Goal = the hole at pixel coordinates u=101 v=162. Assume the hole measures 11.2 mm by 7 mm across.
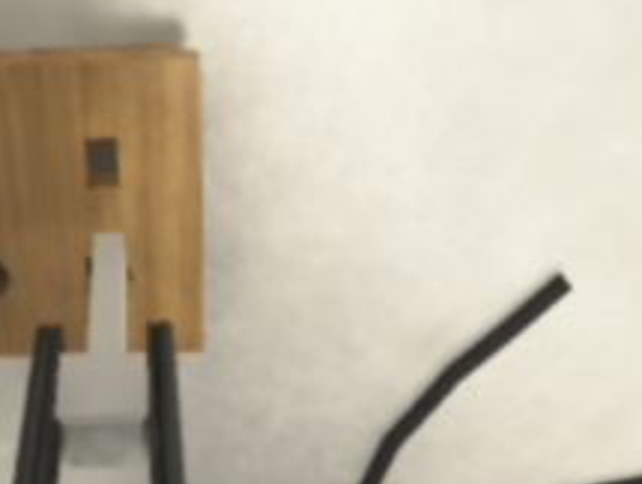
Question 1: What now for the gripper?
Tilt the grasped rectangular piece's back end 10 degrees towards the camera, pivoting on its leading end. Move the grasped rectangular piece 3 mm left and 11 mm towards the camera. Then guide it straight in.
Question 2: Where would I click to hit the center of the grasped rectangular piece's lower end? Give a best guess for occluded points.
[110, 252]
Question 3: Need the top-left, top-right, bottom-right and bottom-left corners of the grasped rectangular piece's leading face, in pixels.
[94, 233], [123, 232], [126, 270], [97, 271]
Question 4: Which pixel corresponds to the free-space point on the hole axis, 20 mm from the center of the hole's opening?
[97, 209]
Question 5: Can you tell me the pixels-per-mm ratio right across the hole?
4.8
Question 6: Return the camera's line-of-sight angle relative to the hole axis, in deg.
25 degrees
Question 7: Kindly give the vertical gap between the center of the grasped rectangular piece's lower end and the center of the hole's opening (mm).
17 mm
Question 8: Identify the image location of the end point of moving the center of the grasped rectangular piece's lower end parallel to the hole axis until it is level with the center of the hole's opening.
[112, 211]
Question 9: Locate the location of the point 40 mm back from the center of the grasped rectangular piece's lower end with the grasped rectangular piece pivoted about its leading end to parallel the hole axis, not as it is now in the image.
[104, 386]
